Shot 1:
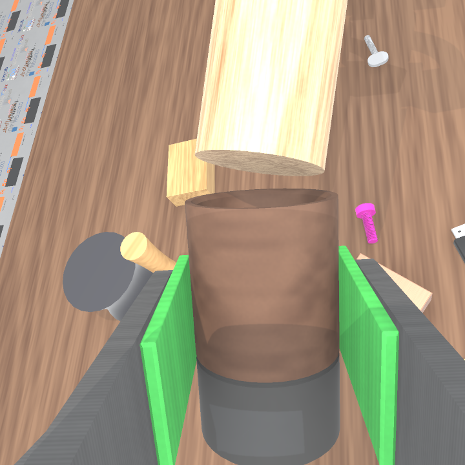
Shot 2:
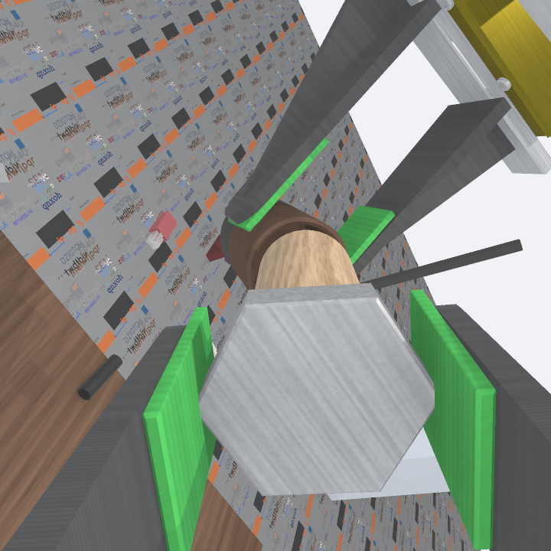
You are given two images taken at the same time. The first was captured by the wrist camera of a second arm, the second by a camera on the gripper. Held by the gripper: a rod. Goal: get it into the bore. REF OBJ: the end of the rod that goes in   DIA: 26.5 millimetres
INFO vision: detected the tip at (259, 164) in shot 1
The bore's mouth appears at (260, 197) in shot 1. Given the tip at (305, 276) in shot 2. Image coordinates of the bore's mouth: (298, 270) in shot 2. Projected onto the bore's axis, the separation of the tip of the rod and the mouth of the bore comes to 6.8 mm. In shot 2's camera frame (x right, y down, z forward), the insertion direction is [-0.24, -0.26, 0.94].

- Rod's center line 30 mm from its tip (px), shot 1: (278, 19)
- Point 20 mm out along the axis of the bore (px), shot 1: (256, 97)
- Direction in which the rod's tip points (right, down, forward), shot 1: [-0.13, 0.99, 0.00]
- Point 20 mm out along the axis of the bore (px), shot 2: (320, 289)
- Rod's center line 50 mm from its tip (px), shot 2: (311, 350)
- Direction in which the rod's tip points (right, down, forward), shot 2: [0.03, -0.29, 0.96]
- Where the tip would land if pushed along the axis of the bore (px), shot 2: (298, 270)
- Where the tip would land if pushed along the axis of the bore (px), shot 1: (260, 197)
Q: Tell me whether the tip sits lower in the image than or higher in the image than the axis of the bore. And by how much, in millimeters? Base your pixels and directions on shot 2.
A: 0 mm
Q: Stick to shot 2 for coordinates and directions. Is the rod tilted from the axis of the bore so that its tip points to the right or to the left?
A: Right
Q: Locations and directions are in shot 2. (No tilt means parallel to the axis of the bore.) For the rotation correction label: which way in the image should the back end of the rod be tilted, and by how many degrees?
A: Right, 16°
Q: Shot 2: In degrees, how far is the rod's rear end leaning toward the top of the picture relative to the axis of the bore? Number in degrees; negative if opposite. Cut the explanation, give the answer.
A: -1
